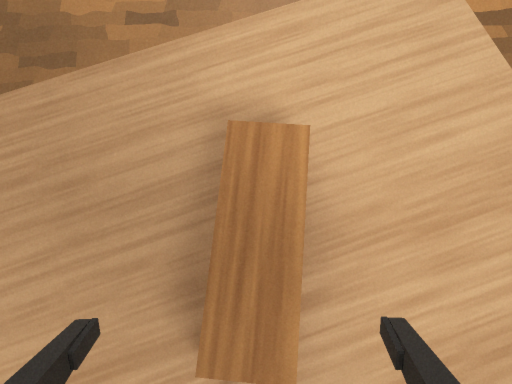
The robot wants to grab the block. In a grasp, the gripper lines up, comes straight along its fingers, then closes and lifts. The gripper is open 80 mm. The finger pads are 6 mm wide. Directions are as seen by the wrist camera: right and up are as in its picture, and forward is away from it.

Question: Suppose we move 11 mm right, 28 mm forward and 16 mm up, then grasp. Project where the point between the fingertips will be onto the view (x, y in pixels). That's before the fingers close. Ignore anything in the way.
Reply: [272, 255]

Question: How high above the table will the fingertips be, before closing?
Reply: 17 mm

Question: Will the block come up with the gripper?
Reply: Yes

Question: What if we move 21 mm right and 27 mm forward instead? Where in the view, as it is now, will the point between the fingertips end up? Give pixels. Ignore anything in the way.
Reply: [302, 299]
